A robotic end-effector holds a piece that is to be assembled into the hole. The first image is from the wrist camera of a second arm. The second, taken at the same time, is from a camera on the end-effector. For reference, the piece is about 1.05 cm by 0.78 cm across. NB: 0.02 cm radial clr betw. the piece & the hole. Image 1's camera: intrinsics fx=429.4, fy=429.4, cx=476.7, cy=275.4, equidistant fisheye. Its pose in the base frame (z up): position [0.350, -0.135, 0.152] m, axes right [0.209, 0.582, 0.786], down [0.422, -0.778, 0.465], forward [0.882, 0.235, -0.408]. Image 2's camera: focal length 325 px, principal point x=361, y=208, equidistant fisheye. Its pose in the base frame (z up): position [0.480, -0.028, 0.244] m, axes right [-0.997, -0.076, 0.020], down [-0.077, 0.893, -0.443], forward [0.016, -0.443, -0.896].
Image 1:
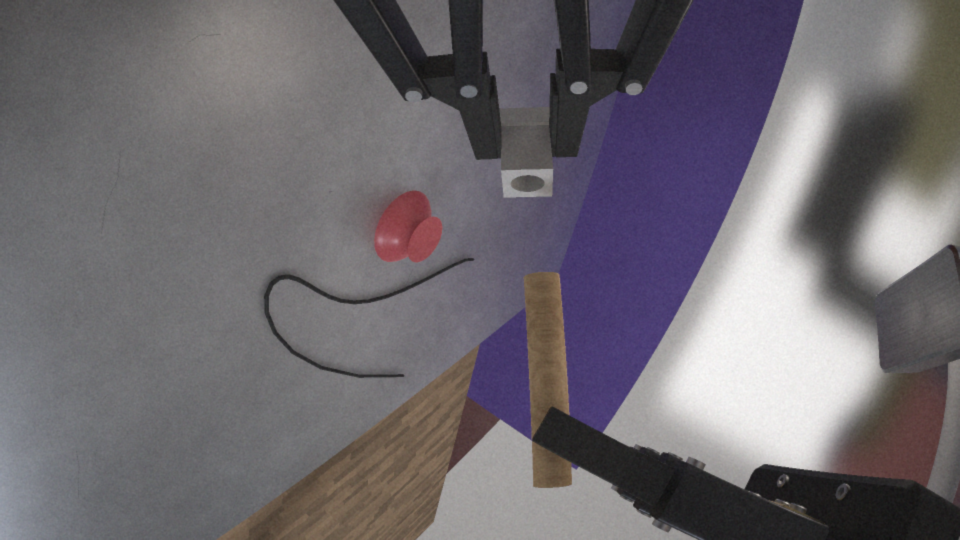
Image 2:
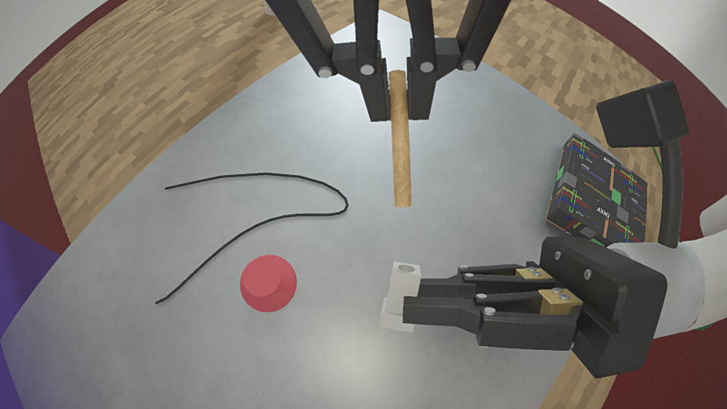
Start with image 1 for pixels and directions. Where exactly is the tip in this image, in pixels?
x=541, y=276
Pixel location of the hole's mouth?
x=527, y=183
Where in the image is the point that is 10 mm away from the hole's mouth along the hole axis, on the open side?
x=528, y=208
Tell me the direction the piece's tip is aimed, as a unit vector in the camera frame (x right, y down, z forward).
[-0.03, -0.95, 0.32]
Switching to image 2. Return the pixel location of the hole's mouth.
x=406, y=268
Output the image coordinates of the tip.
x=403, y=205
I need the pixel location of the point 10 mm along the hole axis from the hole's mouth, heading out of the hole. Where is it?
x=410, y=248
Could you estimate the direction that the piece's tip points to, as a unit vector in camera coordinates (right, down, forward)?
[0.05, 0.98, 0.17]
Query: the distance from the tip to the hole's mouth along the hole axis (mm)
29.7 mm
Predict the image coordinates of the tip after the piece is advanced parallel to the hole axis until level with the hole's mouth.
x=392, y=268
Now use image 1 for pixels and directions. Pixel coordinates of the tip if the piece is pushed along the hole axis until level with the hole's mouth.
x=538, y=197
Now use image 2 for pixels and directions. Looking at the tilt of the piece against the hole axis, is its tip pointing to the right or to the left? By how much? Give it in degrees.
right, 10°
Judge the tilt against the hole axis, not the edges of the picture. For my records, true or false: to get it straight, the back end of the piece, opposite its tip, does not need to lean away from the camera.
False
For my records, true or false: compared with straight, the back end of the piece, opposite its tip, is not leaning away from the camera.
True
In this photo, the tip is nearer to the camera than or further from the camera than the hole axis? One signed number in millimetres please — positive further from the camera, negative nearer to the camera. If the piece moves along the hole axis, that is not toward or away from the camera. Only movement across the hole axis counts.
-3.7
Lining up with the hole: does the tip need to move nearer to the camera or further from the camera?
further
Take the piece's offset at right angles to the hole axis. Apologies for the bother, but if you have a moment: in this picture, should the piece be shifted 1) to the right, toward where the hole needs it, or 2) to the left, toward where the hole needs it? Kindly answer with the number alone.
1
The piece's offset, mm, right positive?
-6.6 mm
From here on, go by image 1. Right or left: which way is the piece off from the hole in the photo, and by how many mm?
Right, 3.2 mm
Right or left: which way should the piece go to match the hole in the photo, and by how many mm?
Left, 3.2 mm
